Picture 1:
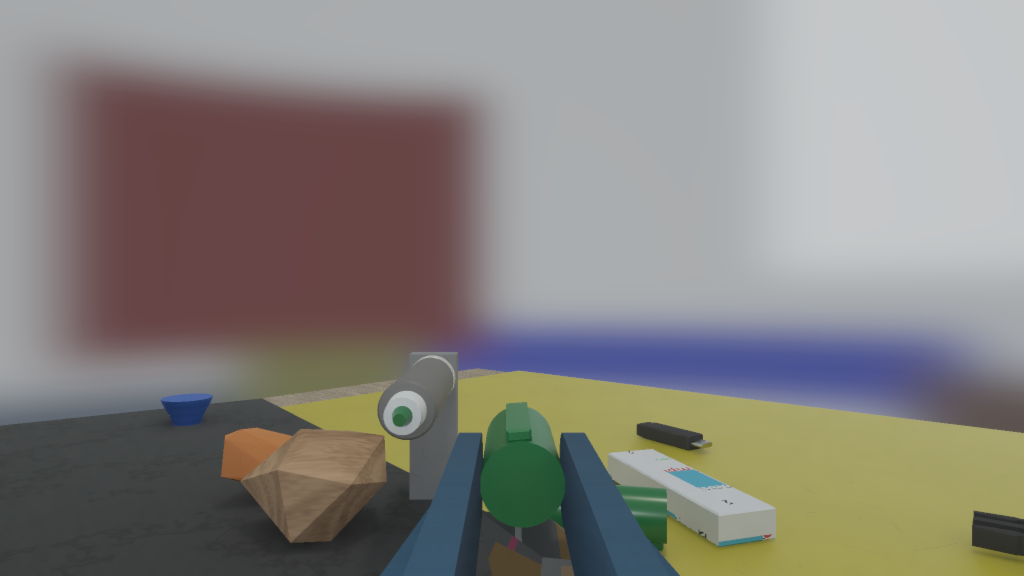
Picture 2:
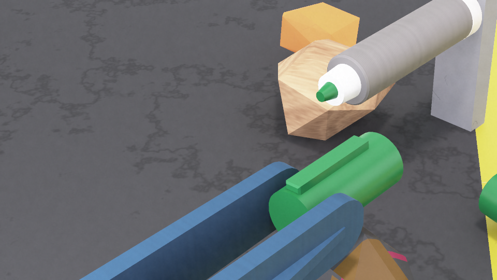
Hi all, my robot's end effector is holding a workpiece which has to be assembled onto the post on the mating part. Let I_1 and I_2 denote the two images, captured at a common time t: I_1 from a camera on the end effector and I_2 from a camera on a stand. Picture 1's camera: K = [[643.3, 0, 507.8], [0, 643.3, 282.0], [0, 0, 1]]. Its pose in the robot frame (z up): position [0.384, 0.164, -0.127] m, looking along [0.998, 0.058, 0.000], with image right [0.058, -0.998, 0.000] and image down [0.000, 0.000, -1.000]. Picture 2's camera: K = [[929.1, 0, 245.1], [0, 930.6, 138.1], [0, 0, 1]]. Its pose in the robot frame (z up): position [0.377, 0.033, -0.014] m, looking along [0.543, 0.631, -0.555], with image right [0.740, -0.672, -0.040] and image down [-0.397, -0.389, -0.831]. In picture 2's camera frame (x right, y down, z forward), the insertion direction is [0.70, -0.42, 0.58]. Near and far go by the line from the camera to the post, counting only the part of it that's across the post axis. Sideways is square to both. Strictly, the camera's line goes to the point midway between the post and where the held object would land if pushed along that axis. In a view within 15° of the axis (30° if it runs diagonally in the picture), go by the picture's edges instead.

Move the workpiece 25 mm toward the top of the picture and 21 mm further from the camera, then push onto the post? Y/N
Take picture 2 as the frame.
Yes. It's already straight, so go ahead.
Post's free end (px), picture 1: x=399, y=420
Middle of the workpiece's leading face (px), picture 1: x=519, y=438
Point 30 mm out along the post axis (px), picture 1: x=376, y=448
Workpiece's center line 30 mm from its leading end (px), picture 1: x=521, y=473
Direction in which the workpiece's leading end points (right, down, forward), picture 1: [0.00, 0.00, 1.00]
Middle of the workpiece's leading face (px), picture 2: x=380, y=158
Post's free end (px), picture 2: x=320, y=96
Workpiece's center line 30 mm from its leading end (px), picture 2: x=310, y=207
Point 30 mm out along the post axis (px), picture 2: x=253, y=137
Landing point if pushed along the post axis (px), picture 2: x=404, y=140
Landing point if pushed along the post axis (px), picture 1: x=518, y=428
